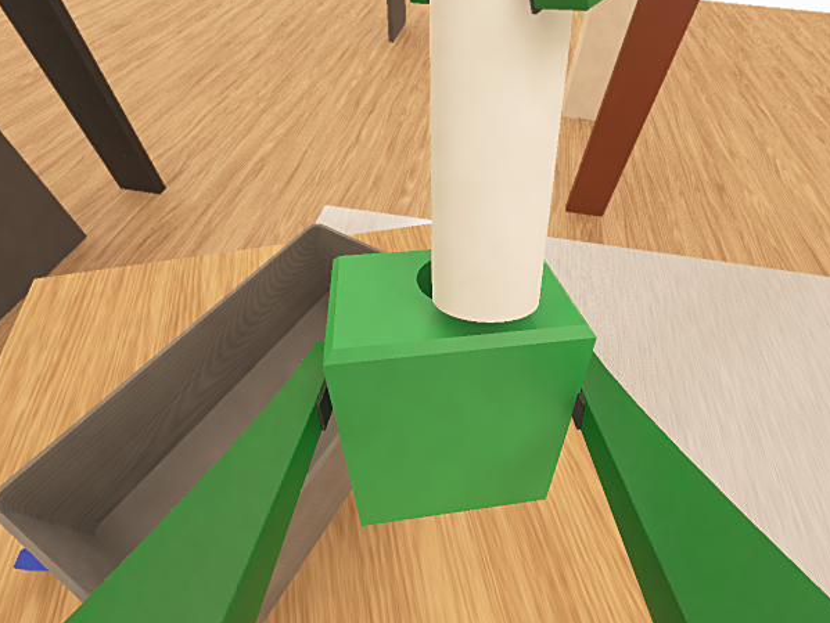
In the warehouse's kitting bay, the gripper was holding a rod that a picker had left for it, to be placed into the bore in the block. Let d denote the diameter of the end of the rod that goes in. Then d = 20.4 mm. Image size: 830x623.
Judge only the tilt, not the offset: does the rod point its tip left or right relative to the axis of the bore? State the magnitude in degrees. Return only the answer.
Right, 1 degree
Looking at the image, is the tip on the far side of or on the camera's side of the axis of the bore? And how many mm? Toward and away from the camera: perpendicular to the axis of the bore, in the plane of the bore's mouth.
Camera's side, 11.9 mm
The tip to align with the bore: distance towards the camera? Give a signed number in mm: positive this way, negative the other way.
-11.9
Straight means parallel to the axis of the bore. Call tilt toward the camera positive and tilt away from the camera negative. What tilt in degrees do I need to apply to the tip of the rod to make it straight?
-11°
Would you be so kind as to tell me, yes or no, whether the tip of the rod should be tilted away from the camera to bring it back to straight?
Yes
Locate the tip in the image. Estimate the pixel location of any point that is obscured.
(484, 297)
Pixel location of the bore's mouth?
(464, 277)
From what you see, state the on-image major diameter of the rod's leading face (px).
107 px
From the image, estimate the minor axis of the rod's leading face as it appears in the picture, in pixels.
44 px
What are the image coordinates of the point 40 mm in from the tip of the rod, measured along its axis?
(497, 55)
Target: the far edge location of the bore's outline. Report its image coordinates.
(467, 253)
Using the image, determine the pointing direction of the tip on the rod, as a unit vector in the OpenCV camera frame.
[0.00, 0.90, 0.44]
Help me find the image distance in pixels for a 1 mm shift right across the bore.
4.5
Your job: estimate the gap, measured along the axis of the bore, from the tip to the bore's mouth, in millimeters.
3.7 mm
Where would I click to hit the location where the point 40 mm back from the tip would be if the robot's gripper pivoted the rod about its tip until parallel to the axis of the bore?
(505, 56)
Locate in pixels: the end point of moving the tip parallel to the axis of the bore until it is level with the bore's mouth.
(483, 312)
